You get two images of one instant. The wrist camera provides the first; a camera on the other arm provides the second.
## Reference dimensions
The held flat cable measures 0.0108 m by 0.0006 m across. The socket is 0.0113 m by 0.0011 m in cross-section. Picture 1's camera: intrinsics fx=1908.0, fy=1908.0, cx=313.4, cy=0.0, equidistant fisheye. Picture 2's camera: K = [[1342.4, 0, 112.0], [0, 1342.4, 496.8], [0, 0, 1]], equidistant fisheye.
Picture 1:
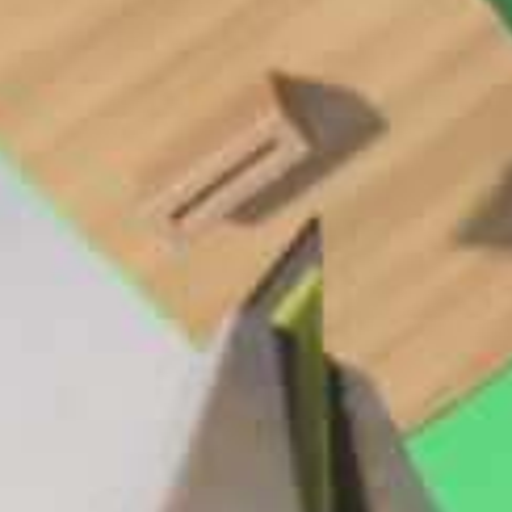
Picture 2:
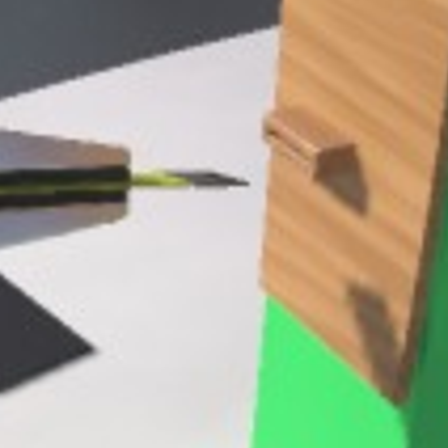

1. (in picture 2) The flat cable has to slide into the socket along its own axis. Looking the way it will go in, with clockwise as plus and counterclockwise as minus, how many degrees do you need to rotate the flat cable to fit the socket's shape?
+16°
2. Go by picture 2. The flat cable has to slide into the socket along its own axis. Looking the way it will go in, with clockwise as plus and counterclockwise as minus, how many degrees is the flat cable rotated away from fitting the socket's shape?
-16°
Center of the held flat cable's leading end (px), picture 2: (229, 178)
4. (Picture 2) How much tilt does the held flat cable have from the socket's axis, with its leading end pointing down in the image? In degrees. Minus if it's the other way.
11
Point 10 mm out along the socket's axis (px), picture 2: (235, 158)
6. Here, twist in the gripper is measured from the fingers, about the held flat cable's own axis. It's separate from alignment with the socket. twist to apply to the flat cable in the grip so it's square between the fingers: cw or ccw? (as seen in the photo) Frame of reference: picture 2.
ccw
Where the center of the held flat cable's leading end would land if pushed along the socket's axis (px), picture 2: (292, 162)
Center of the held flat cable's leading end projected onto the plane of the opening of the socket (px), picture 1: (258, 189)
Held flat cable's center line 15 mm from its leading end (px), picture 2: (148, 179)
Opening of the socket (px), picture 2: (288, 146)
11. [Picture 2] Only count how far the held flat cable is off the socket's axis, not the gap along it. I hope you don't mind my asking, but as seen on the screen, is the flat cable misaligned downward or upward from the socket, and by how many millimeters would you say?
Downward, 3 mm
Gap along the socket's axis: 12 mm
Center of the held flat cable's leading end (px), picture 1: (277, 265)
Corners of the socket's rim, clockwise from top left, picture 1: (171, 216), (276, 138), (284, 147), (180, 225)
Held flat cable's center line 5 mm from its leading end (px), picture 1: (276, 290)
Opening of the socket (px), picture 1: (227, 182)
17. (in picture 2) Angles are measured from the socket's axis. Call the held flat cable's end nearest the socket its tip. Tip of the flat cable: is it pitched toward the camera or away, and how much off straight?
Away, 7°
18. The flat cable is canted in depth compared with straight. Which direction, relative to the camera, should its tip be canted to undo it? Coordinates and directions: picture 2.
Toward the camera
